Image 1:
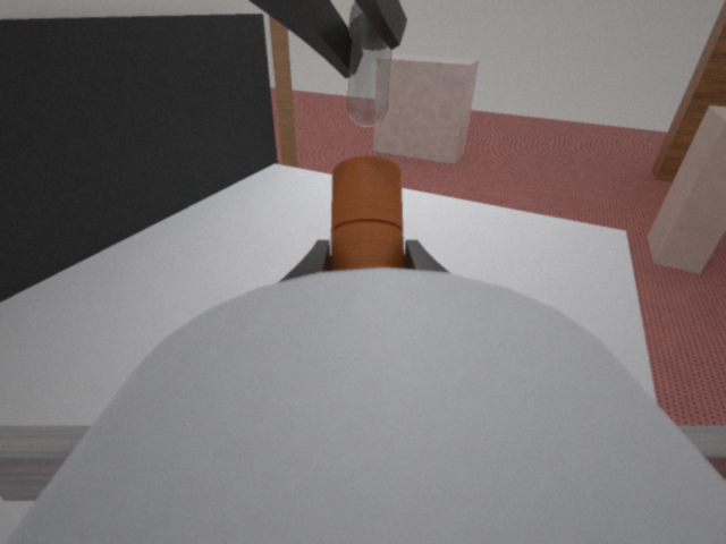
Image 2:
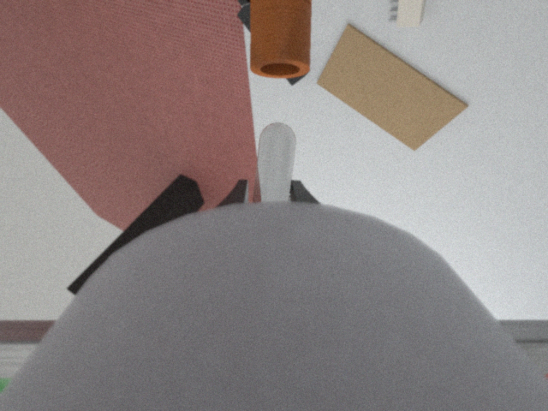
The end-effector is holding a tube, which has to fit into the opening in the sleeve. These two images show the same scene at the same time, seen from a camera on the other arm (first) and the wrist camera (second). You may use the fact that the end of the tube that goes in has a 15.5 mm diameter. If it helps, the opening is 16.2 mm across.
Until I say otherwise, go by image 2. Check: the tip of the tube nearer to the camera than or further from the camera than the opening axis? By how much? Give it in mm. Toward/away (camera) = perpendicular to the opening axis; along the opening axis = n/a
further, 0.1 mm
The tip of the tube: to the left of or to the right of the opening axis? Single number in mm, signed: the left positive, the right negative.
-0.3
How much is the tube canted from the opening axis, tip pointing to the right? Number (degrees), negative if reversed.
6
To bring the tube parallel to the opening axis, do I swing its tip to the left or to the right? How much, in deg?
left, 6°
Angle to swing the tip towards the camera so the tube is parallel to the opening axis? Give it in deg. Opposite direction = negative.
0
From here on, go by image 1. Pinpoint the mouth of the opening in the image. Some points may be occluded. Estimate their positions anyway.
(366, 174)
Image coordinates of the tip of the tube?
(366, 123)
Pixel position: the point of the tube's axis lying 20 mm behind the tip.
(369, 75)
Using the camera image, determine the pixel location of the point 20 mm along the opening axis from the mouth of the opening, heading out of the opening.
(366, 125)
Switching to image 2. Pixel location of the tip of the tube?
(279, 123)
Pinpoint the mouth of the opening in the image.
(280, 69)
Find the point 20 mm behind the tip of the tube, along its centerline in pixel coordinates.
(274, 171)
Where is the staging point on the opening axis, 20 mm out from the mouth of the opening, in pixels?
(279, 120)
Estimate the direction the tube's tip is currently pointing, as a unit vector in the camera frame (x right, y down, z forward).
[0.11, -0.99, -0.12]
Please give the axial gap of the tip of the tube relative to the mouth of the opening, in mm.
21.1 mm
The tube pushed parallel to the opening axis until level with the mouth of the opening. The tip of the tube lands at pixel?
(280, 69)
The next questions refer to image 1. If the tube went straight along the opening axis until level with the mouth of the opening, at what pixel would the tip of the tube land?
(366, 175)
